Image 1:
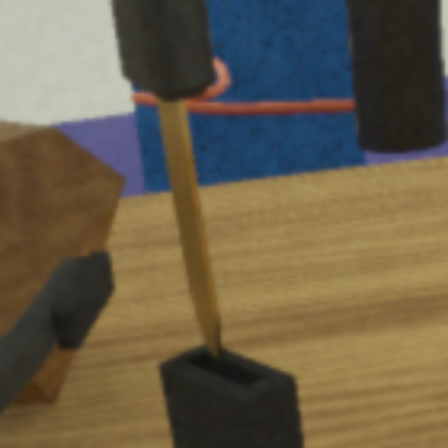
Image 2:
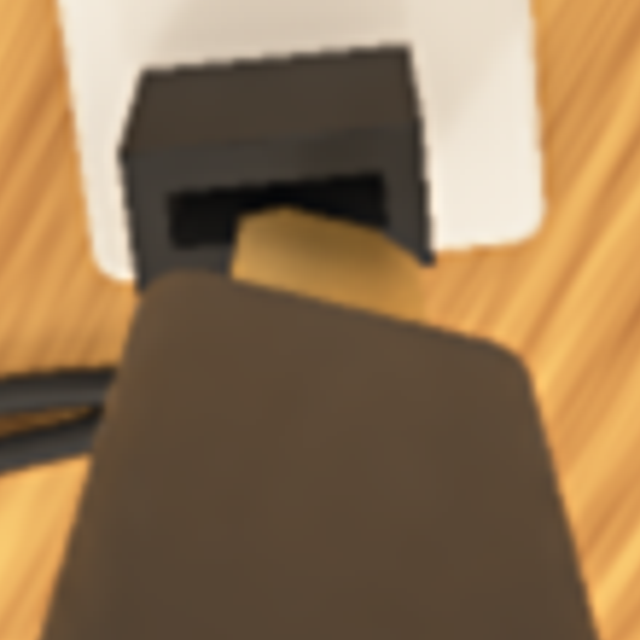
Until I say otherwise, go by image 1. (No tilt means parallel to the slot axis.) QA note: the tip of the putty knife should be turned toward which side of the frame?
Left
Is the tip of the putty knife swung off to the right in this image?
Yes.
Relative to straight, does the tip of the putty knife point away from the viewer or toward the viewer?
away
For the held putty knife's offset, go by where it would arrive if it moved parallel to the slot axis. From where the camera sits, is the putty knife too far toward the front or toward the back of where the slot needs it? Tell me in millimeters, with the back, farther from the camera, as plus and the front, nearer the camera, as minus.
+3.6 mm
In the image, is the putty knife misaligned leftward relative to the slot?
Yes
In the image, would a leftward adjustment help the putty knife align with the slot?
No
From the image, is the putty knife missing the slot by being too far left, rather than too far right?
Yes
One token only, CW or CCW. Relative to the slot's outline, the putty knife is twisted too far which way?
CW
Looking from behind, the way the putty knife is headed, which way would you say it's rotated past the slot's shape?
Clockwise.
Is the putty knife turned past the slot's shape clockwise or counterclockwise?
clockwise
